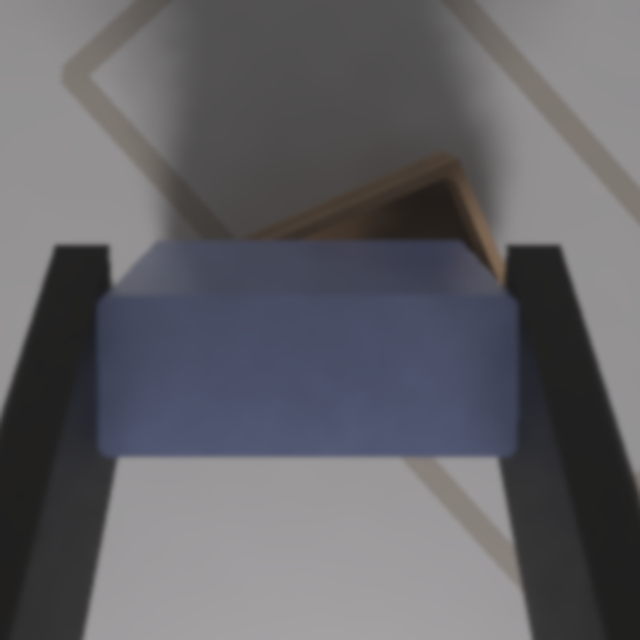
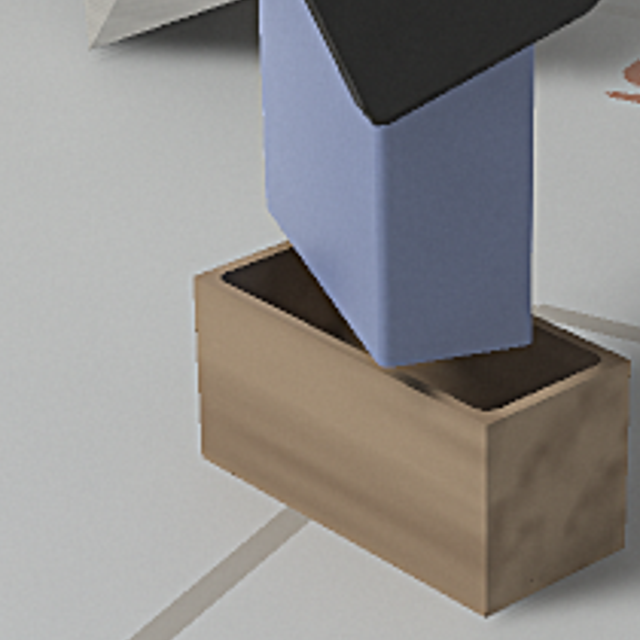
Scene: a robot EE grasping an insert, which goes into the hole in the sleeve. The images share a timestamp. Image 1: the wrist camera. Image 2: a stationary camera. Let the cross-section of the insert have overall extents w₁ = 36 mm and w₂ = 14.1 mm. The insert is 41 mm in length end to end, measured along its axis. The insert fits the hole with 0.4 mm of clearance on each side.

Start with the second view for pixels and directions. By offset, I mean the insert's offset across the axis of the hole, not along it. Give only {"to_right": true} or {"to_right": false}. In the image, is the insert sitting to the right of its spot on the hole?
{"to_right": false}
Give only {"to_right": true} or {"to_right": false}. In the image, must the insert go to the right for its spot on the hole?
{"to_right": true}
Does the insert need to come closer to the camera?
Yes.
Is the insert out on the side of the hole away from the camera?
Yes
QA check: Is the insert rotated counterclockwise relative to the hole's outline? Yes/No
No
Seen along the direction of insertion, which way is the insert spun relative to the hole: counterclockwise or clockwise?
It's spun clockwise.
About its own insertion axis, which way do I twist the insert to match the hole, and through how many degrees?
Counterclockwise, through 24 degrees.
